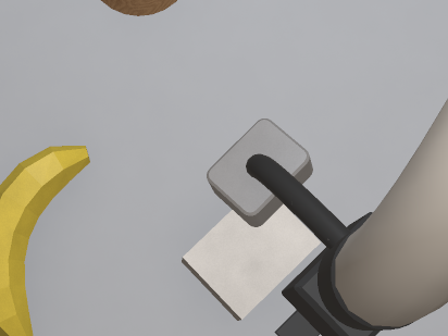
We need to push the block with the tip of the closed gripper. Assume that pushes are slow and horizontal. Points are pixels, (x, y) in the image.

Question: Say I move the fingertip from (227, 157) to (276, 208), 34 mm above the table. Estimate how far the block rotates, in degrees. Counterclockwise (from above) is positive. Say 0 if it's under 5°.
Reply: -21
